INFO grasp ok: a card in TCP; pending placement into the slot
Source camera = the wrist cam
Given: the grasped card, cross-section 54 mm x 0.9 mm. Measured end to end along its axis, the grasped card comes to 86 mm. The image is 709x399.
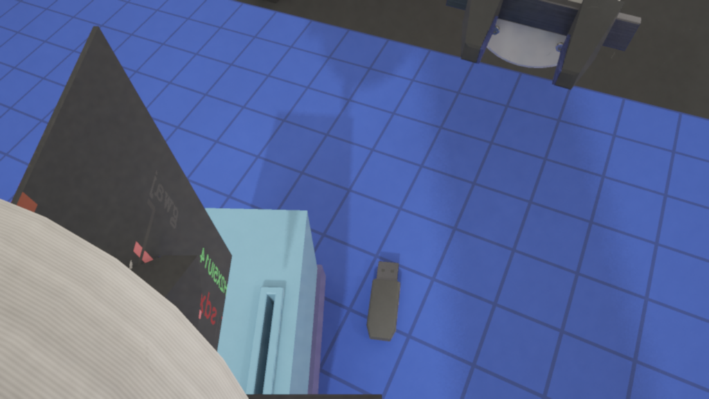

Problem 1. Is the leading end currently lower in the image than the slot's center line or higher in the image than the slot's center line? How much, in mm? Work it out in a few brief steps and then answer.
Leading end at (217, 340), slot at (261, 367)
Gap along the axis ≈ 39.7 mm
Pushed straight in, it lands at (245, 370)
Its miss has a component of 2.6 px toward the bottom of the picture
Scale that way ≈ 2.87 px/mm
Offset = 2.6 / 2.87 = 0.9 mm
So: 0.9 mm lower
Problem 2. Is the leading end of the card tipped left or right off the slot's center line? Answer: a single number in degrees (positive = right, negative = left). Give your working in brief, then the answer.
Leading end at (217, 340)
50 mm back along its center line: (146, 269)
If it were straight, that would be at (152, 271)
The difference has a component of 6.8 px left
At about 5.06 px/mm, that's 6.8 / 5.06 = 1.3 mm
Its tail end leans asin(1.3 / 50) = 1° that way, so its leading end points right
So: +1
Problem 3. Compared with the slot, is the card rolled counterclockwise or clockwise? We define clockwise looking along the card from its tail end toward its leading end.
counterclockwise
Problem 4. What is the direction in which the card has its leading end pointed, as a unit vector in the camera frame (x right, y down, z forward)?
[0.03, 0.53, 0.85]
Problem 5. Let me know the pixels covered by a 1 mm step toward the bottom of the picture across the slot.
2.9
